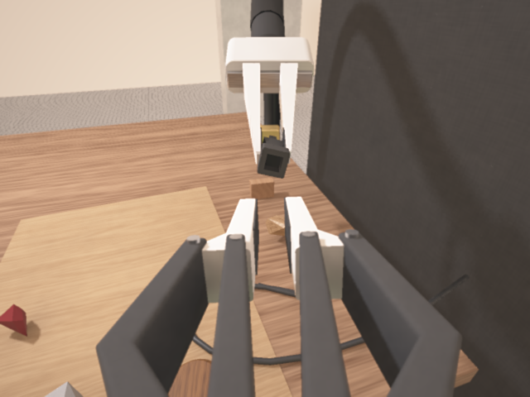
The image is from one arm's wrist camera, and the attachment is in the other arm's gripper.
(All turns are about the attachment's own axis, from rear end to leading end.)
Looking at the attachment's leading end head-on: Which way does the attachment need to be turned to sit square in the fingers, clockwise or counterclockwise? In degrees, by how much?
13 deg counterclockwise

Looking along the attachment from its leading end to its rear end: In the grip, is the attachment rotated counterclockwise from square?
no
